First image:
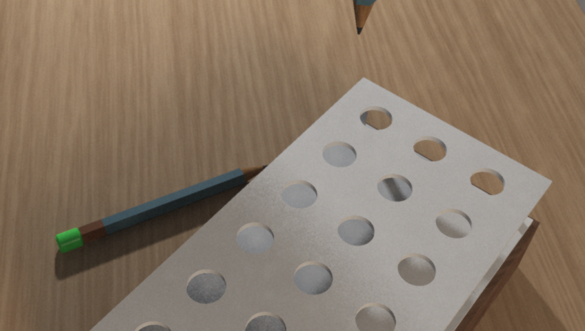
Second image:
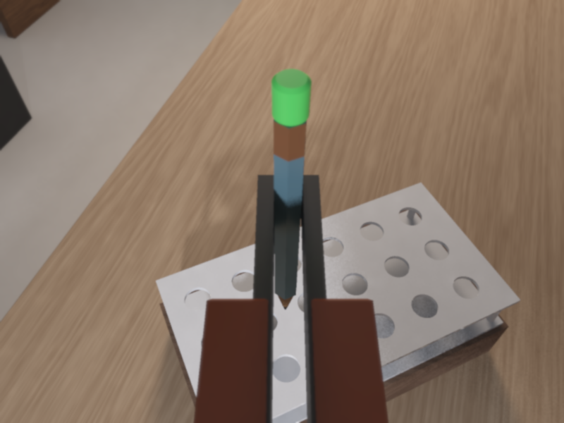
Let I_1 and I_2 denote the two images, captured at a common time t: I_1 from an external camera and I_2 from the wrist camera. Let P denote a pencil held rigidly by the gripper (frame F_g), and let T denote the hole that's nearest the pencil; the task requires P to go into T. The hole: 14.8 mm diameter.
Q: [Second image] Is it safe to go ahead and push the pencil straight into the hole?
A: Yes. It's lined up and straight, so guide it straight in.
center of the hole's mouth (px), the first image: [339, 154]
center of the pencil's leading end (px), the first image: [358, 33]
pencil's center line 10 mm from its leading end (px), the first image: [361, 12]
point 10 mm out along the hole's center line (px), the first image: [341, 138]
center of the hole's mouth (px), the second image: [286, 368]
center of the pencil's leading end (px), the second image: [285, 308]
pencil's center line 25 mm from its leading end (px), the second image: [286, 277]
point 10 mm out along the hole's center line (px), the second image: [286, 360]
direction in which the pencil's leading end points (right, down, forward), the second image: [-0.01, 0.62, 0.78]
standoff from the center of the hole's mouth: 66 mm
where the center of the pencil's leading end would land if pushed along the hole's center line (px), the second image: [284, 369]
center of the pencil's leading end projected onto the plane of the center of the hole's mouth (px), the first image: [340, 152]
